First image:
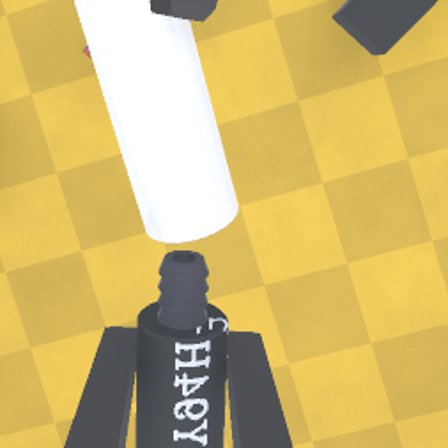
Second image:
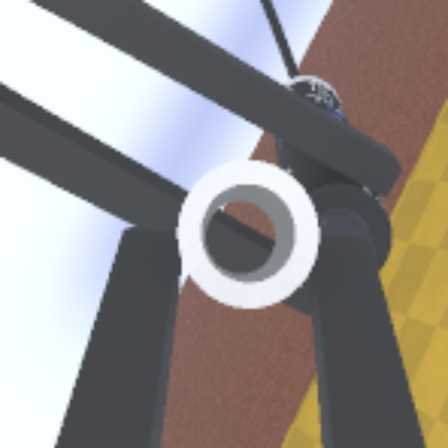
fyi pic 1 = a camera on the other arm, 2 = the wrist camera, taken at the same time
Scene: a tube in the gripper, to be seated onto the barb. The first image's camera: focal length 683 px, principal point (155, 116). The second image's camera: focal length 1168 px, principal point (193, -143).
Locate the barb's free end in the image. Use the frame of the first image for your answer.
(184, 257)

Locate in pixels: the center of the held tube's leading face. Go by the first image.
(192, 218)

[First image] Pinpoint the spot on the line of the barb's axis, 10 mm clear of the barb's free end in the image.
(185, 207)

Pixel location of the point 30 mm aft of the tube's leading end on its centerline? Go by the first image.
(140, 39)

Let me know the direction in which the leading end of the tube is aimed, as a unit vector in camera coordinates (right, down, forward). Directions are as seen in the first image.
[0.27, 0.92, 0.29]

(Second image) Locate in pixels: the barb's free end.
(346, 261)

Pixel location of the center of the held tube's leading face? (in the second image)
(240, 237)

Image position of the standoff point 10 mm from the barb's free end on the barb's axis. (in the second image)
(352, 283)

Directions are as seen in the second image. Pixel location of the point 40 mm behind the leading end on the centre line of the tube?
(246, 233)

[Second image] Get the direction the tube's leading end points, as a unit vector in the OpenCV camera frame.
[0.02, 0.32, 0.95]

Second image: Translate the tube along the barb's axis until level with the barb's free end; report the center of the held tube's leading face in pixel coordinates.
(240, 209)

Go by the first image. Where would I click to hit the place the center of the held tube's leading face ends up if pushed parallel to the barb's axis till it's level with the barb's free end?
(189, 301)

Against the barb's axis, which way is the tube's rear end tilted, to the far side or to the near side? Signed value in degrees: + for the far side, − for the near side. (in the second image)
-17

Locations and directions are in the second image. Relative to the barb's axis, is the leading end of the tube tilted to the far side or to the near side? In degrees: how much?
Far side, 17 degrees

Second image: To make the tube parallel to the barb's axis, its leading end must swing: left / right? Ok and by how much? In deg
Right, 4 degrees

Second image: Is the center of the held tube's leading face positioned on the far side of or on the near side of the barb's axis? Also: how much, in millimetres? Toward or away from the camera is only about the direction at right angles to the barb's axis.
Near side, 10 mm

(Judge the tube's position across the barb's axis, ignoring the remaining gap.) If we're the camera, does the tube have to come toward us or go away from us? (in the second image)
away from us
